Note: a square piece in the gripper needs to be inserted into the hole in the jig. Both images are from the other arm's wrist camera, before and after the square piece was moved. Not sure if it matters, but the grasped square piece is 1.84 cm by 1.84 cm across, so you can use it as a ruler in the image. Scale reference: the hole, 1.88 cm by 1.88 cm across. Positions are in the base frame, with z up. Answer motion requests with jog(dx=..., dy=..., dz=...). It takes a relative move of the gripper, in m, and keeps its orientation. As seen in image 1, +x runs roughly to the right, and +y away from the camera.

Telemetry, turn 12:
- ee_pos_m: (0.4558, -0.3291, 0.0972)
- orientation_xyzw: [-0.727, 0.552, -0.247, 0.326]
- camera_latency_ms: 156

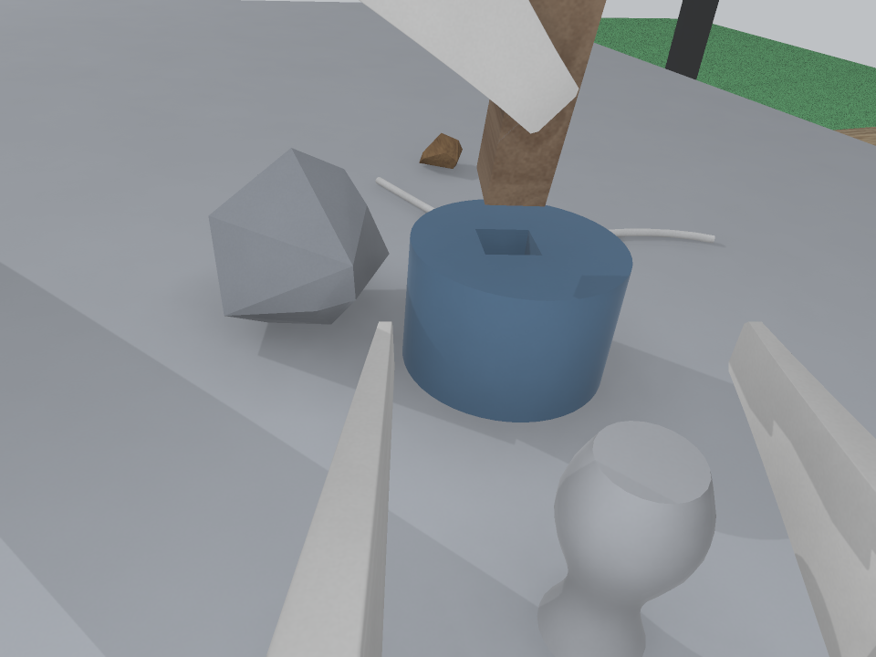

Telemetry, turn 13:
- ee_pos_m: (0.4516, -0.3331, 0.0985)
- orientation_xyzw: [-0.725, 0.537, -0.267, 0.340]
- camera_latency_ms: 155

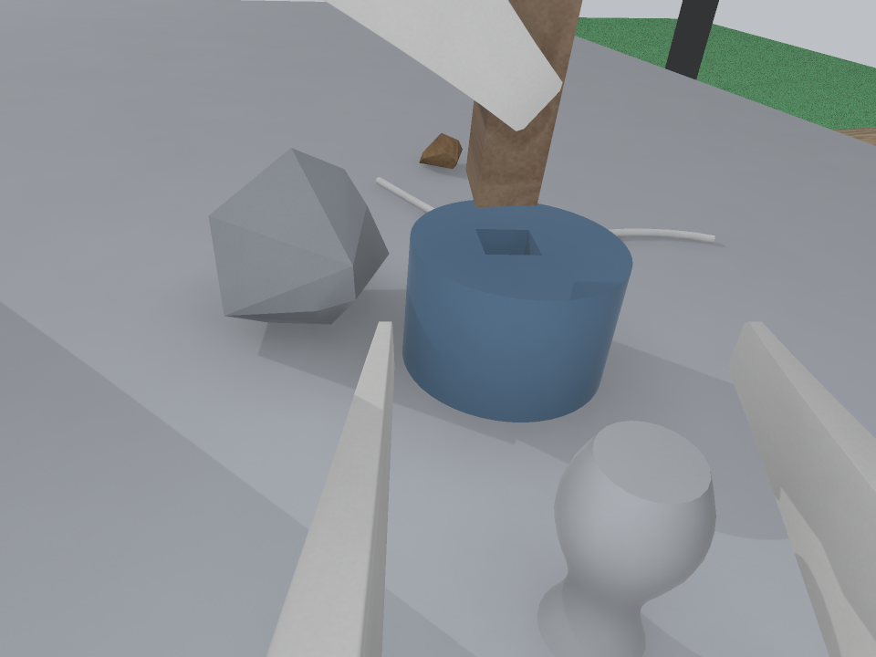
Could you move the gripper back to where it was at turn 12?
jog(dx=0.0042, dy=0.0040, dz=-0.0013)
